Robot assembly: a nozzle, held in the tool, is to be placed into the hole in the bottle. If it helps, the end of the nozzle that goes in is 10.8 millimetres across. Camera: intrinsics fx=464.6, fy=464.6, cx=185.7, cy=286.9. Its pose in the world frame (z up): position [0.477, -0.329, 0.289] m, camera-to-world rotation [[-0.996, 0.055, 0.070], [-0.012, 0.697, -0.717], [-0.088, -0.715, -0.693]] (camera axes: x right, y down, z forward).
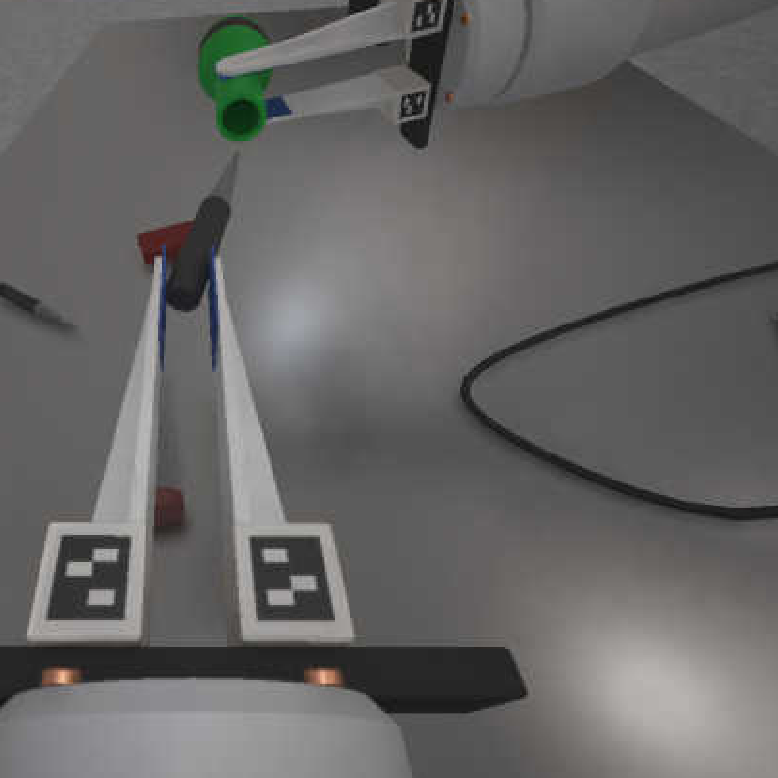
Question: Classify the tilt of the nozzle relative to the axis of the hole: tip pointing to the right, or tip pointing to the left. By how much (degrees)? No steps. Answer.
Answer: 12 degrees right
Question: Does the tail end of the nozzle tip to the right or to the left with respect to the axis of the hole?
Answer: left
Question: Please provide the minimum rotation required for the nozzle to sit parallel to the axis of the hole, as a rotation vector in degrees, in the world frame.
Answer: [-1, 0, 13]
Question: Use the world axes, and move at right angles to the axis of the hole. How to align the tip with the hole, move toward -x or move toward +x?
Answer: -x
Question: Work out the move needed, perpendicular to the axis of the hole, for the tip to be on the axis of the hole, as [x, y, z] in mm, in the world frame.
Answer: [-2.2, -0.2, 12.5]
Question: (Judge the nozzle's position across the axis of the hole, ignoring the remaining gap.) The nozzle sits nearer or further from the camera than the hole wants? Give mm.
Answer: Further, 12.3 mm.
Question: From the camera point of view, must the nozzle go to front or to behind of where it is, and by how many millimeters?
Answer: To front, 12.3 mm
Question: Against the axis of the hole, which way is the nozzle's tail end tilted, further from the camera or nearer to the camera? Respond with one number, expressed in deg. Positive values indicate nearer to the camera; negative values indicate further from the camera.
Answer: 2
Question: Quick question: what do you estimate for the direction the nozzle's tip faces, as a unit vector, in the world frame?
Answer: [-0.24, -0.97, -0.04]
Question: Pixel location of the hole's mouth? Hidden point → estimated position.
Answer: [241, 118]
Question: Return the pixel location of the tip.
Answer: [237, 154]
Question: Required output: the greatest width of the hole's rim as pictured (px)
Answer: 38
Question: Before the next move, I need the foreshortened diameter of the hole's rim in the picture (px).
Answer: 36
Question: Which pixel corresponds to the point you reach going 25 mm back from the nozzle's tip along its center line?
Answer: [226, 181]
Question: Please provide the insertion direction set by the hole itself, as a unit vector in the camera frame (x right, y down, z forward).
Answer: [0.04, -0.68, 0.73]
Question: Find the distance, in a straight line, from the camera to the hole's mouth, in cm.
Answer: 22.5 cm
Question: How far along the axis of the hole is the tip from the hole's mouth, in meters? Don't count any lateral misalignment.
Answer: 0.0099 m
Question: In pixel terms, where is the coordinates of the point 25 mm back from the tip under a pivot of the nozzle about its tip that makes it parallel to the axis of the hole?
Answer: [239, 183]
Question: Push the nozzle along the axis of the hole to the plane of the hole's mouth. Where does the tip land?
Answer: [236, 144]
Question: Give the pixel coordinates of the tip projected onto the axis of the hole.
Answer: [242, 127]
